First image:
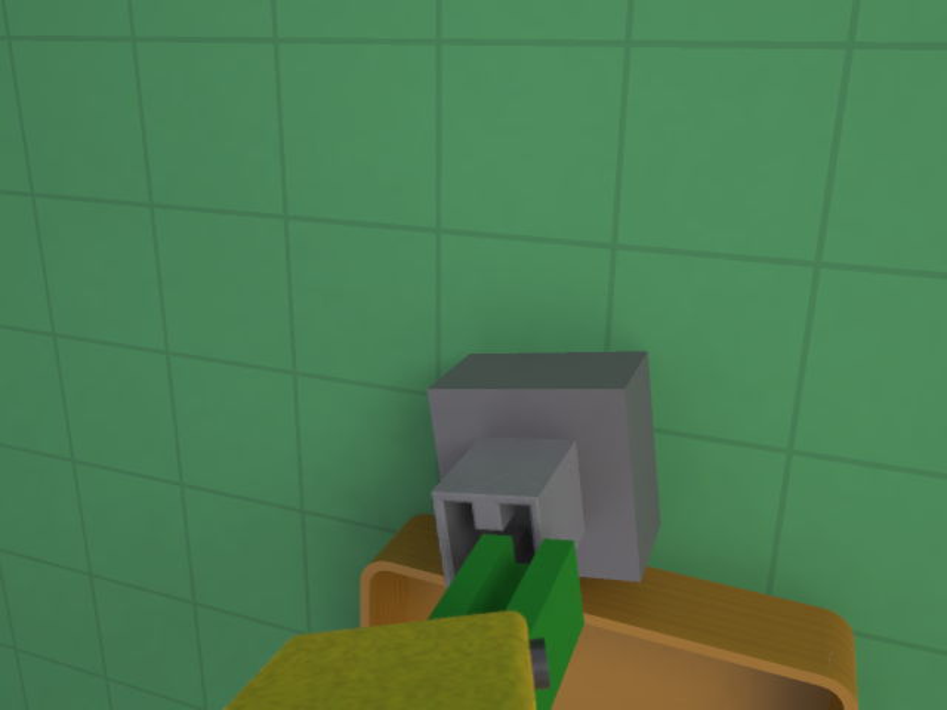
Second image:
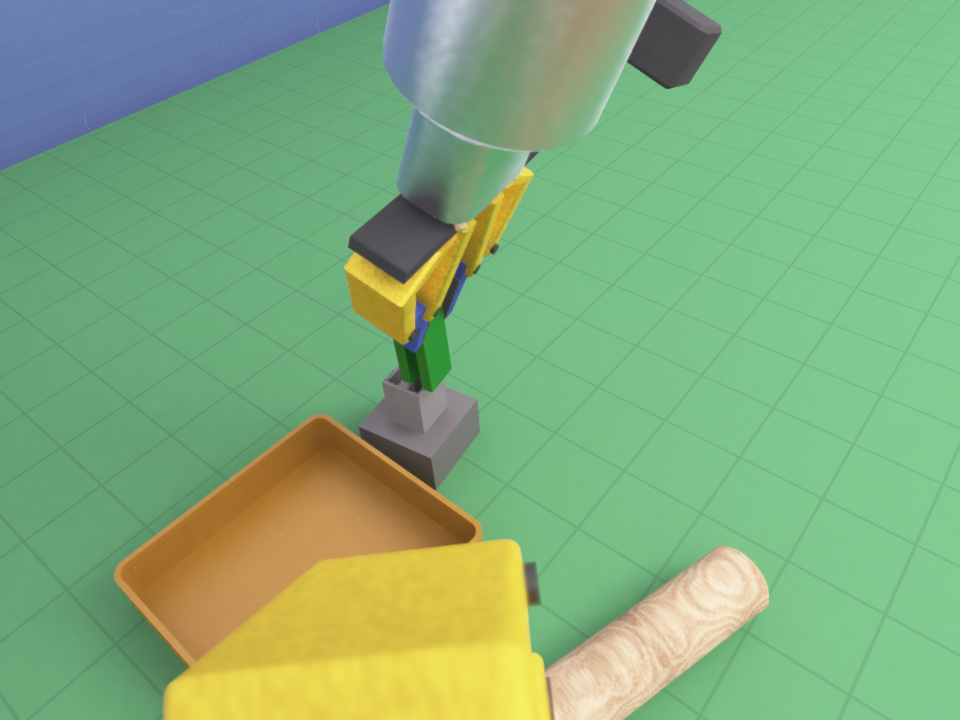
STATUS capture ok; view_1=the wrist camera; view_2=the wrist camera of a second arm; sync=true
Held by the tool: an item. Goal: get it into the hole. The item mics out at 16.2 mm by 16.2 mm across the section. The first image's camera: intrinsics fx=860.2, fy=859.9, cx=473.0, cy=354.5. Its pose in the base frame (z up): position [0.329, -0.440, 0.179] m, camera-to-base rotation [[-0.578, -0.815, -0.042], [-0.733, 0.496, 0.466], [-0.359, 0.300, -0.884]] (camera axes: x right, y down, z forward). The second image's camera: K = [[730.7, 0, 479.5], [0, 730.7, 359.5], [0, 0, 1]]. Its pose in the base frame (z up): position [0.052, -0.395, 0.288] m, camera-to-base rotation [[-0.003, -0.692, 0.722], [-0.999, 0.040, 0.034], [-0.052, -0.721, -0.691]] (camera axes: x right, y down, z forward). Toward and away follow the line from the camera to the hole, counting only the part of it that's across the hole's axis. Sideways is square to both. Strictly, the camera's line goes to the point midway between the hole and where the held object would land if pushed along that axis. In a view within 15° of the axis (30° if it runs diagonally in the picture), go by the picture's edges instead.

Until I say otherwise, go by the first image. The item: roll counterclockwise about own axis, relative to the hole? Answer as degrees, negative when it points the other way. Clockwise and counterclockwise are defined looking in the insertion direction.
0
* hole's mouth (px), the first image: (489, 546)
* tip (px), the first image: (534, 576)
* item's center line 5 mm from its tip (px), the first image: (525, 593)
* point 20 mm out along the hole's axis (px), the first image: (446, 608)
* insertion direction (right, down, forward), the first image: [0.36, -0.30, 0.88]
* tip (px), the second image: (427, 375)
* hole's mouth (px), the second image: (412, 374)
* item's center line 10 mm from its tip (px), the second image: (424, 360)
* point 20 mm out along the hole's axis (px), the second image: (407, 342)
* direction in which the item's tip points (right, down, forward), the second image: [0.07, 0.69, 0.72]
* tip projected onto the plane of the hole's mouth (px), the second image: (428, 384)
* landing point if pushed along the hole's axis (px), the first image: (543, 559)
